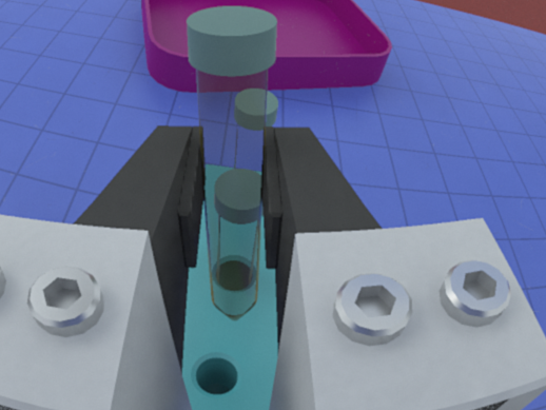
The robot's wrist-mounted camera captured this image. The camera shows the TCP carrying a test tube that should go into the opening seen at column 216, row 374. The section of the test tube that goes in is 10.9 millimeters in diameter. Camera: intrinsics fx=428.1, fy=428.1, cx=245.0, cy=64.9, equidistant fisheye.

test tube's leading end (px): [234, 316]
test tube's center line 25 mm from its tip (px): [233, 257]
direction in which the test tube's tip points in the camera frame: [-0.01, 0.90, 0.43]
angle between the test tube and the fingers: 90.0°
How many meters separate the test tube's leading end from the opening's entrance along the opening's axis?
Can't tell exactly when looking along the axis: roughly 0.0150 to 0.0280 m. A side view would help.
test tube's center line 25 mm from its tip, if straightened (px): [239, 271]
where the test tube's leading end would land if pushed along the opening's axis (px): [232, 338]
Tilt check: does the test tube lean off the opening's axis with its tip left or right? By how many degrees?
3.3° right
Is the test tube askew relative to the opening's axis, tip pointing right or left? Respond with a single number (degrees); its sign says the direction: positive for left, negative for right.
-3.3
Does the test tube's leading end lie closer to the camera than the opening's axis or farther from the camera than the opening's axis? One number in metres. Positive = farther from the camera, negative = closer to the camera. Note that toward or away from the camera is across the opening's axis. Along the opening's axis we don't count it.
0.0117
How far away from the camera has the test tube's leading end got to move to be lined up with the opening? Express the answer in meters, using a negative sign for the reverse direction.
-0.0117
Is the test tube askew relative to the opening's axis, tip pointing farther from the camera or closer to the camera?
closer
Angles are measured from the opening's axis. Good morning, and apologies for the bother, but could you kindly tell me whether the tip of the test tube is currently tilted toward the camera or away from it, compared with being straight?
Toward
